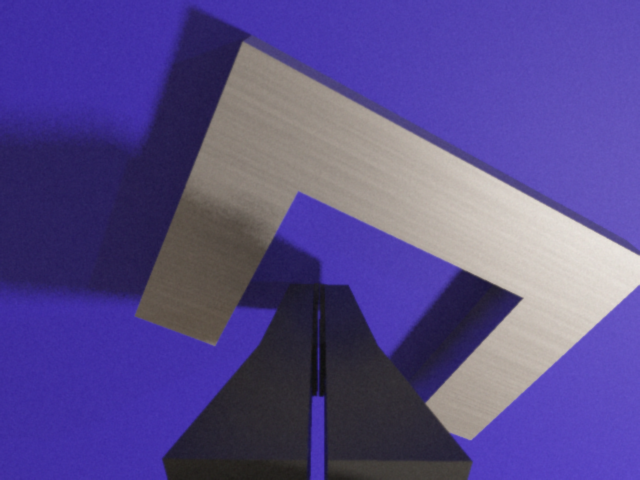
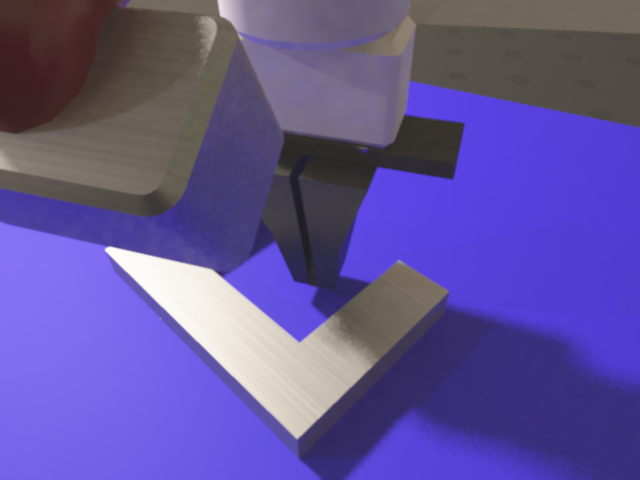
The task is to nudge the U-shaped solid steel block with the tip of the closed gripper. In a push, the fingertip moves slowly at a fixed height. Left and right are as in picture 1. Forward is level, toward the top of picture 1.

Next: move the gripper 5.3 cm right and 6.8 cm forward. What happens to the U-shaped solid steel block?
It slides, and turns clockwise by about 20° (seen from above).

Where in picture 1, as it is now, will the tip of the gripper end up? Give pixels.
(570, 51)

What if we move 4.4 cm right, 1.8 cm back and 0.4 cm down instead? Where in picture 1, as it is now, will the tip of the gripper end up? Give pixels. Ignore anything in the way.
(459, 345)

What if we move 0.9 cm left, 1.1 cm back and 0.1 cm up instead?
(287, 338)

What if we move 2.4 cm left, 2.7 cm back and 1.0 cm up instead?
(237, 401)

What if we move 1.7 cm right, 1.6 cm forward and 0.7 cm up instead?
(385, 273)
